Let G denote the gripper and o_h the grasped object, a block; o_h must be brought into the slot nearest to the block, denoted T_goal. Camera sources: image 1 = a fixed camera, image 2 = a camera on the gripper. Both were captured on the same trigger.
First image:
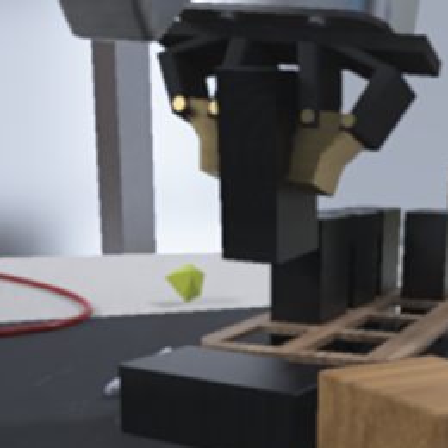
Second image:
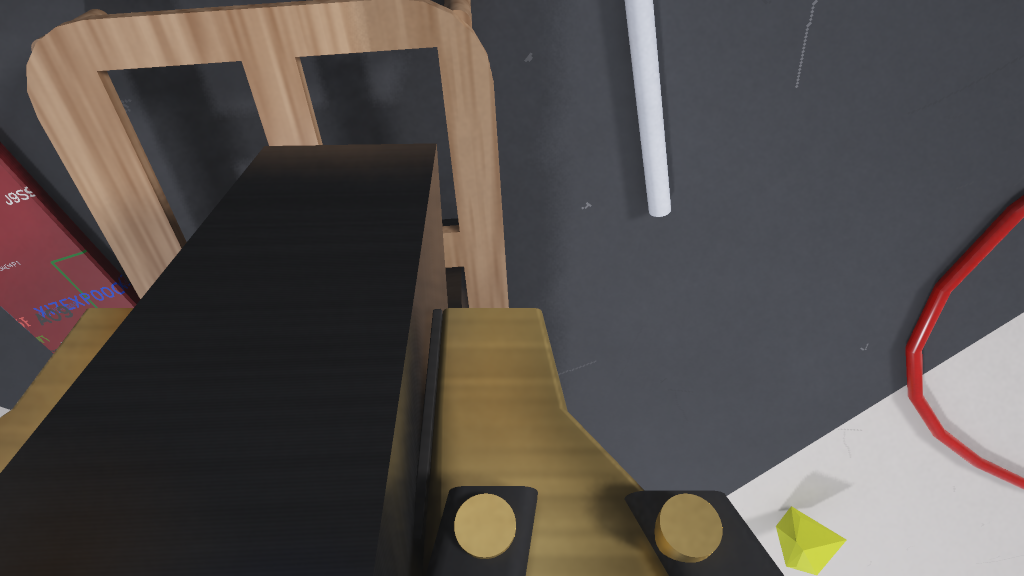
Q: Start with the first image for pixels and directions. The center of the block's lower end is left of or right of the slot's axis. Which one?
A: right

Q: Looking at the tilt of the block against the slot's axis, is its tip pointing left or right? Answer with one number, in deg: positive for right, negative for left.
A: 1.1

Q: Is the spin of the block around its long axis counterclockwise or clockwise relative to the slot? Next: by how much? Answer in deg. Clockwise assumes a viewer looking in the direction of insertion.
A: clockwise, 3.2 degrees

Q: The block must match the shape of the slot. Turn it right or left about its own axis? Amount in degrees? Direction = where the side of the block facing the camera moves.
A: right, 3.2 degrees

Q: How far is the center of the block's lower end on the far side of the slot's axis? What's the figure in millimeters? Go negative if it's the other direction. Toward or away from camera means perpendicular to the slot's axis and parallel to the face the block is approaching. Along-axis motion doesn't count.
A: 2.1

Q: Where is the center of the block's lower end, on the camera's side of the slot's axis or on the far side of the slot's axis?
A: far side

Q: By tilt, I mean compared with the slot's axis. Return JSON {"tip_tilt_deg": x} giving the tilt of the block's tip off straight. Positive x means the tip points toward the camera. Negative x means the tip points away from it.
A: {"tip_tilt_deg": -4.8}

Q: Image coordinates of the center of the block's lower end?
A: x=271, y=254

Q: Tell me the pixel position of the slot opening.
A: x=268, y=335

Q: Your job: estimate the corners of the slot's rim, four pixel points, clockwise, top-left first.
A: x=218, y=341, x=259, y=325, x=314, y=330, x=278, y=347

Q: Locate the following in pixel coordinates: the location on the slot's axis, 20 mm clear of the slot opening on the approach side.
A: x=268, y=284

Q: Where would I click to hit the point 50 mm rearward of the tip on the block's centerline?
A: x=269, y=116

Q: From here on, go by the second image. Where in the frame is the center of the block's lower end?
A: x=369, y=258

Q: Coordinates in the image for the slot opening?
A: x=386, y=153

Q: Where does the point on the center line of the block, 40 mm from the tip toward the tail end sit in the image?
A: x=309, y=470

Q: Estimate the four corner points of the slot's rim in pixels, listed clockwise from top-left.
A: x=294, y=57, x=437, y=46, x=459, y=232, x=344, y=241

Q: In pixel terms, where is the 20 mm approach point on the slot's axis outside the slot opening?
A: x=374, y=208

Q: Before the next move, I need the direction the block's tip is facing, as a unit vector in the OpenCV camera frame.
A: [-0.05, -0.56, 0.83]

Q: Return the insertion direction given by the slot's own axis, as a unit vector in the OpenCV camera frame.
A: [-0.07, -0.62, 0.78]

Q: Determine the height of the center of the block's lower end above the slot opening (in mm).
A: 31.0 mm

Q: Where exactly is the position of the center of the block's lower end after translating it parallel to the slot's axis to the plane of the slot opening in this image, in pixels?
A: x=387, y=164

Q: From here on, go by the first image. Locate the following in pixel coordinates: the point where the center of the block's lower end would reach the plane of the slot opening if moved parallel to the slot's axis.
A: x=270, y=334

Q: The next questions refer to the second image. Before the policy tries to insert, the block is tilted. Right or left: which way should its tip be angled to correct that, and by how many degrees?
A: Left, 2.5 degrees
